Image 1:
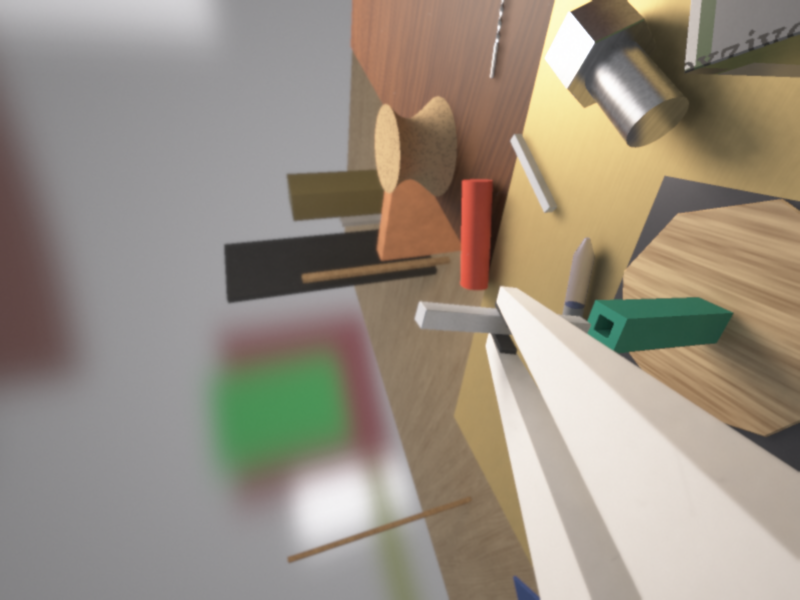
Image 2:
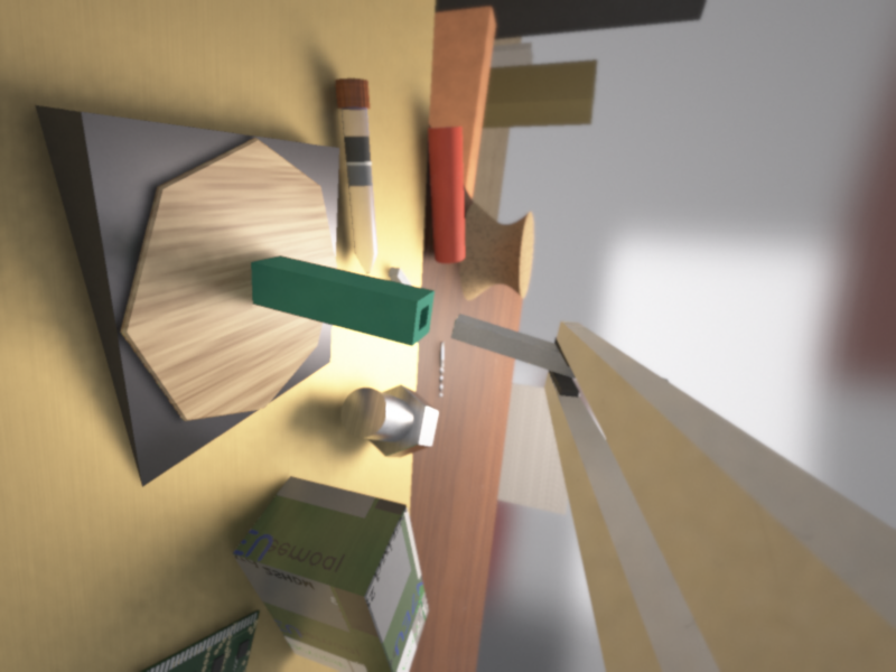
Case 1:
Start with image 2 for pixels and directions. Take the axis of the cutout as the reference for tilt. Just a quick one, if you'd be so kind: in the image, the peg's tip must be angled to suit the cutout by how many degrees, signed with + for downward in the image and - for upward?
+4°

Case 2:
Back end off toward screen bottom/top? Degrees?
Toward screen bottom, 4°

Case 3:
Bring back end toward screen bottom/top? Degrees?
Toward screen top, 4°

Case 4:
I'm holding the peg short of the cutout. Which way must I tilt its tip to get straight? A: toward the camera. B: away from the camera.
B

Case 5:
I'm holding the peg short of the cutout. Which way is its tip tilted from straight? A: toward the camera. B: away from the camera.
A

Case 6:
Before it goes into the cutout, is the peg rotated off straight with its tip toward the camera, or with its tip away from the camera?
It's rotated with its tip toward the camera.
